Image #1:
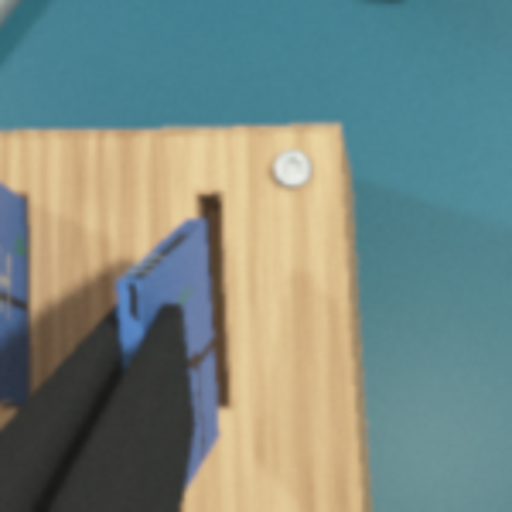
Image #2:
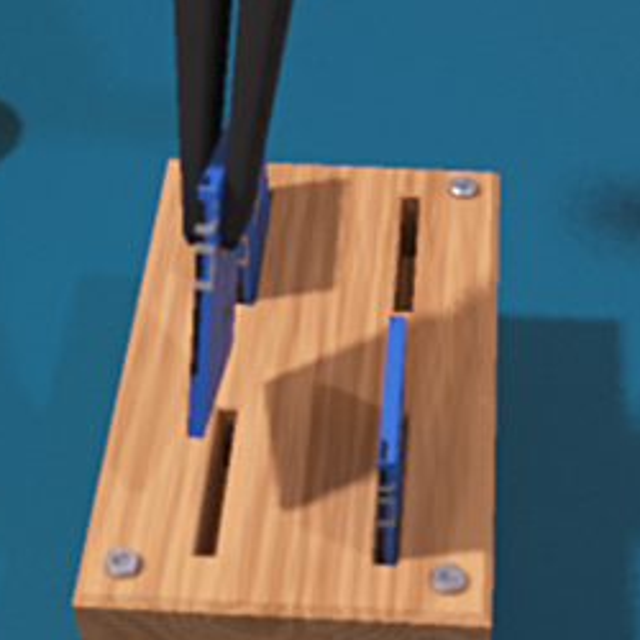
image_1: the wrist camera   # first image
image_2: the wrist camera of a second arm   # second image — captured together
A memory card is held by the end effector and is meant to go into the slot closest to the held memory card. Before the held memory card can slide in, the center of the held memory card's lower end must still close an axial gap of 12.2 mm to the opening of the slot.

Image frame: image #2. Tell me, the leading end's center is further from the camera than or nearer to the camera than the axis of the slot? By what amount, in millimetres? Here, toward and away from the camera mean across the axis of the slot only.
Further, 4.3 mm
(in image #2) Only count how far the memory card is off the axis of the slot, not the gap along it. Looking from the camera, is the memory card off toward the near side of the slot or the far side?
Far side
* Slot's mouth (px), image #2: (216, 477)
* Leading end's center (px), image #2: (211, 389)
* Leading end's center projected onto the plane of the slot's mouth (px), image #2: (218, 452)
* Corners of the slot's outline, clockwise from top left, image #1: (195, 193), (220, 192), (229, 406), (204, 407)
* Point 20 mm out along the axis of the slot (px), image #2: (203, 372)
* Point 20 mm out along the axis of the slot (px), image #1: (189, 281)
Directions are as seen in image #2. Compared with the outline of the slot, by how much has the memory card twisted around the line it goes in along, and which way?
Clockwise, 2°.
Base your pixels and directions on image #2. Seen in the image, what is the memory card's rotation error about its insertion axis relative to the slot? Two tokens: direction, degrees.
clockwise 2
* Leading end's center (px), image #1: (202, 328)
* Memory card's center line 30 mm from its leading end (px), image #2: (223, 164)
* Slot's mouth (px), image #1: (211, 299)
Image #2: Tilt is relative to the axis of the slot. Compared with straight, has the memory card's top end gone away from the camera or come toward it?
Away
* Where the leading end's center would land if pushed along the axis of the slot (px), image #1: (215, 336)
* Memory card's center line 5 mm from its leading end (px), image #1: (193, 339)
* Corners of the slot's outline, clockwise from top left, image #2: (217, 406), (238, 407), (215, 554), (193, 553)
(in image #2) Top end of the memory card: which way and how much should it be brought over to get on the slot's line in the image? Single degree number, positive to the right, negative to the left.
-9°
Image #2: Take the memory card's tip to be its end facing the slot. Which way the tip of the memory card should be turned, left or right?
It should be turned to the right.
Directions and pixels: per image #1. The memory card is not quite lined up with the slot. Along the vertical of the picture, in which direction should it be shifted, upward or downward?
Upward
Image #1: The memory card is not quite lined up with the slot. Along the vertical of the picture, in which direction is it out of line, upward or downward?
Downward
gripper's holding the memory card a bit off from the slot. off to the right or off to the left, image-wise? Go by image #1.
to the right
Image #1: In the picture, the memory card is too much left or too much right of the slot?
Too much right
